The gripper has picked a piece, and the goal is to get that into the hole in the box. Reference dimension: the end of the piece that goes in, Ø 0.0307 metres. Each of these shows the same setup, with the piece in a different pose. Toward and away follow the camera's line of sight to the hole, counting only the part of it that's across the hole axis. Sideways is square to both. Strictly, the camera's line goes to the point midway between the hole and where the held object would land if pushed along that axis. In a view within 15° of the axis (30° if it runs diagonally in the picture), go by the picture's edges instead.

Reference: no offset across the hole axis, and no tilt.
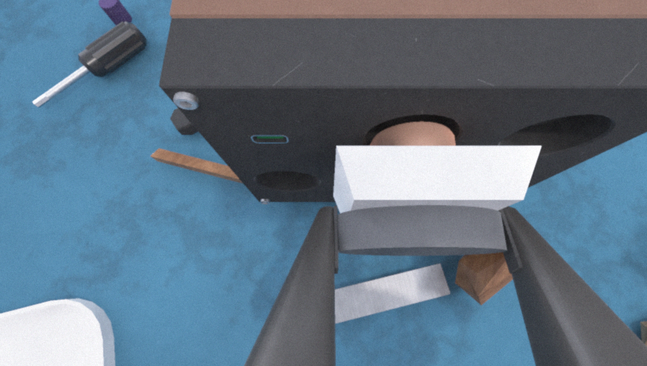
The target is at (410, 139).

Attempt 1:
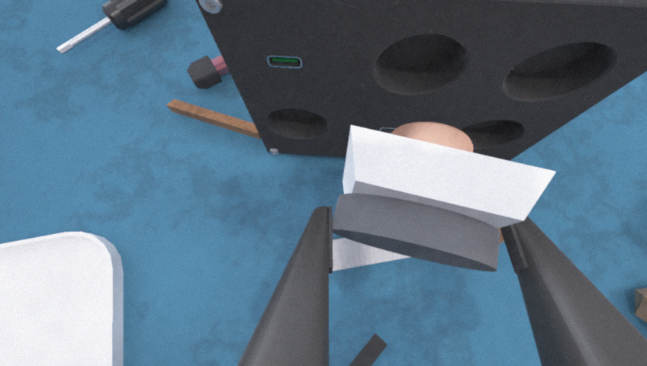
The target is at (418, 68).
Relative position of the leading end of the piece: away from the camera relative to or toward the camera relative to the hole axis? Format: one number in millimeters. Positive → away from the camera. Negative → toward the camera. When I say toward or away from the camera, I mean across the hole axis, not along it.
4

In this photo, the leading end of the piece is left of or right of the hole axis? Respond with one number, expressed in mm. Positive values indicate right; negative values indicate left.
3
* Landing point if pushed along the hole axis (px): (426, 74)

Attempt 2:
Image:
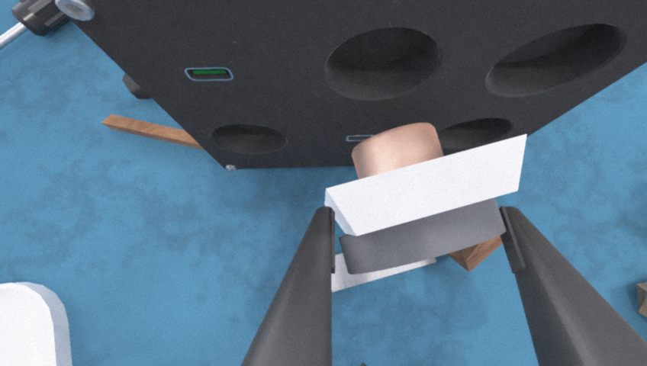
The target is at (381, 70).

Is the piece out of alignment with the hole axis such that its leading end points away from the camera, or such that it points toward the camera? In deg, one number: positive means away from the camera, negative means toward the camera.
-9

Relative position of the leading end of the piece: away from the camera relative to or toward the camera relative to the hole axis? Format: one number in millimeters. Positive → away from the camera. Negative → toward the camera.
21

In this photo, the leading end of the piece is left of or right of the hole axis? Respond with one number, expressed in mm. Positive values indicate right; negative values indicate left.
1
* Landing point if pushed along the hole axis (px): (387, 102)

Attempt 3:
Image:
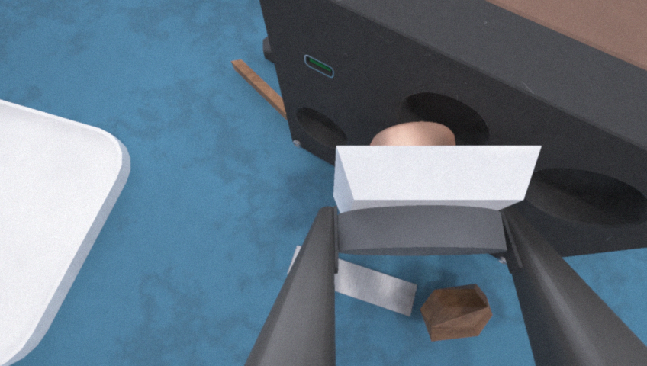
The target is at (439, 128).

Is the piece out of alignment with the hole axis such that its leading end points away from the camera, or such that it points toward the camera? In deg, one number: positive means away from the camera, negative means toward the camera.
-2

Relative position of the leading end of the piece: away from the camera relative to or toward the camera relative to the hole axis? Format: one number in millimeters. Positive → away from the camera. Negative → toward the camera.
2

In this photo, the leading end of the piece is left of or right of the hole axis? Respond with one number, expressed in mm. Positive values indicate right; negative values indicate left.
-7
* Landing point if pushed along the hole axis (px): (421, 122)

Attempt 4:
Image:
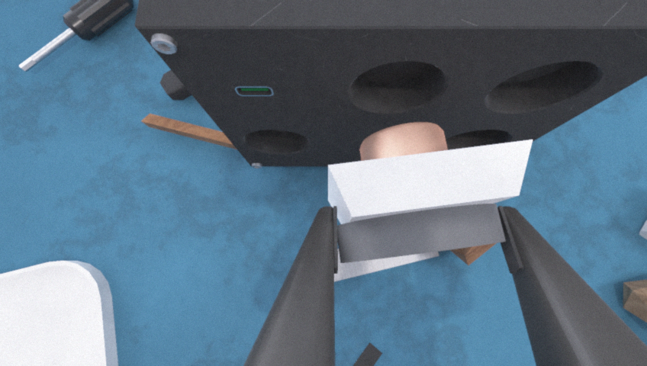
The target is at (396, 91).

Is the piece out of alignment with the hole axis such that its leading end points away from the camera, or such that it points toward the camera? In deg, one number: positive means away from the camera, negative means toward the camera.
-2

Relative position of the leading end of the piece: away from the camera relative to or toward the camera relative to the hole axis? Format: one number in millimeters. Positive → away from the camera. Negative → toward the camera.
3

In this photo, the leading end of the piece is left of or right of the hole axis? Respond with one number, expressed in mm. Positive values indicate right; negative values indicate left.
0
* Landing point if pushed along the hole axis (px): (397, 95)

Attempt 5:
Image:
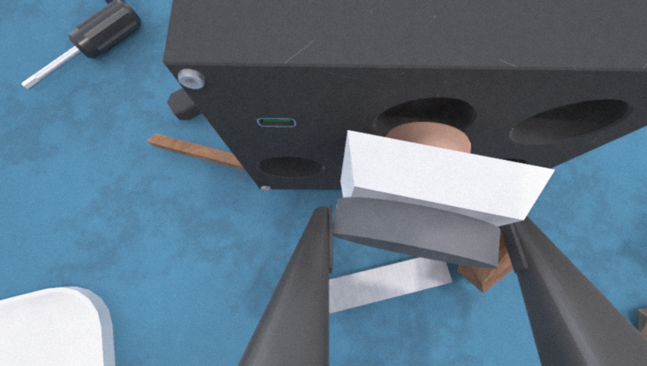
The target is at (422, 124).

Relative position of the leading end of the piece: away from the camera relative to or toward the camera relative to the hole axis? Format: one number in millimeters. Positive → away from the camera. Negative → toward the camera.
4

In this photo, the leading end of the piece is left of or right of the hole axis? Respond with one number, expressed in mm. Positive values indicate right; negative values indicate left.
1
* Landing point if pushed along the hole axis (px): (425, 128)

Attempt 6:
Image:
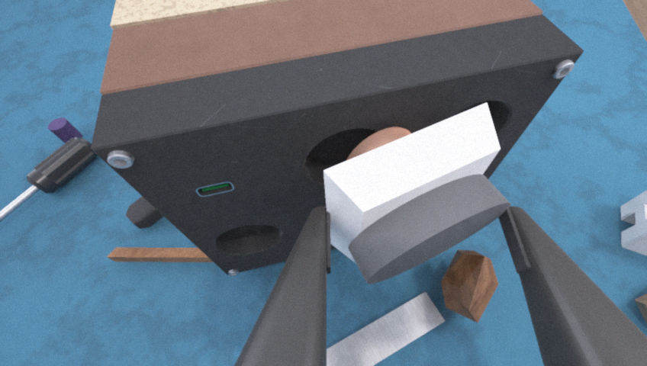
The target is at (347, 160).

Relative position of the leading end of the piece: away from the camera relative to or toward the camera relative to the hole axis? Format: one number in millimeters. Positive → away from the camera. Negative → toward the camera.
0

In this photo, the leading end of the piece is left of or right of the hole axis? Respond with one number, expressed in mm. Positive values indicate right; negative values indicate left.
12
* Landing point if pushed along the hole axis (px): (374, 149)

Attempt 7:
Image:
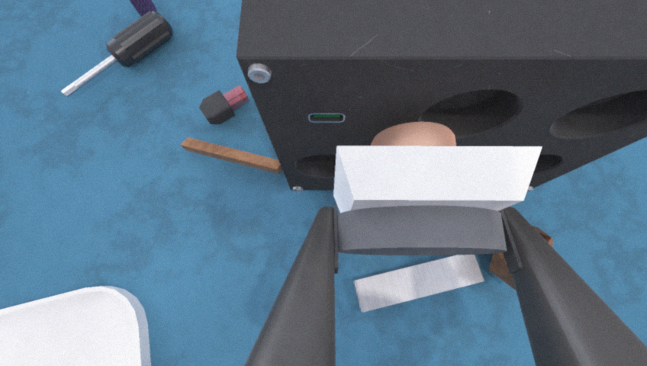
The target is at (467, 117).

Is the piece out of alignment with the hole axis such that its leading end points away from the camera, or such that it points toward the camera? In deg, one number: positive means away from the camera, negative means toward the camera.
0

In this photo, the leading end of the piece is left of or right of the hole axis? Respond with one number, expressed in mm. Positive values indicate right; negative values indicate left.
-21
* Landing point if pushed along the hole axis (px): (409, 120)
